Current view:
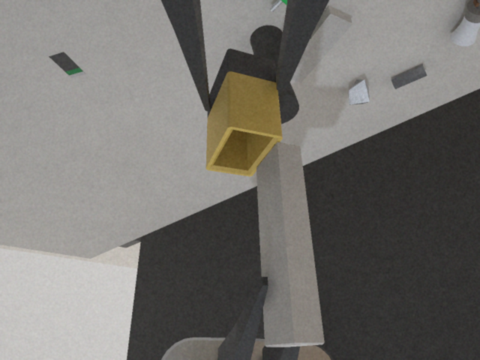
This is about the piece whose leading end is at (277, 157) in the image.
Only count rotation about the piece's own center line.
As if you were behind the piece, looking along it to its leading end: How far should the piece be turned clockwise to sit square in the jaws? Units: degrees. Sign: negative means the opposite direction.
-14.7
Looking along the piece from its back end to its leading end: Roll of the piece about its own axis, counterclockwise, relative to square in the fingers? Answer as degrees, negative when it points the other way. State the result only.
-14.7
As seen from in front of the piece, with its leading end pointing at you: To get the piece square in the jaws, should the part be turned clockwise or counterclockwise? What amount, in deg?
Clockwise, 14.7 deg
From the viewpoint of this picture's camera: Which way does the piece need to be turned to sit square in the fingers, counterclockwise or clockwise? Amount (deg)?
Counterclockwise, 14.7 deg
